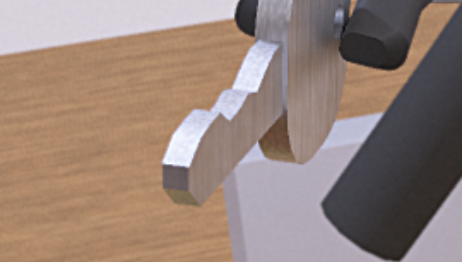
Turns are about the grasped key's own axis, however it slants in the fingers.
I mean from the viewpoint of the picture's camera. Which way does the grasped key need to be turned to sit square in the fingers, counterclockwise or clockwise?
Clockwise
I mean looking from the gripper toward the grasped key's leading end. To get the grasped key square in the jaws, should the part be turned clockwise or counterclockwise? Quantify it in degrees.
11 degrees counterclockwise
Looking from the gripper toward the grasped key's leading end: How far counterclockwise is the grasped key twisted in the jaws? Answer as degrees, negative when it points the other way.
-11
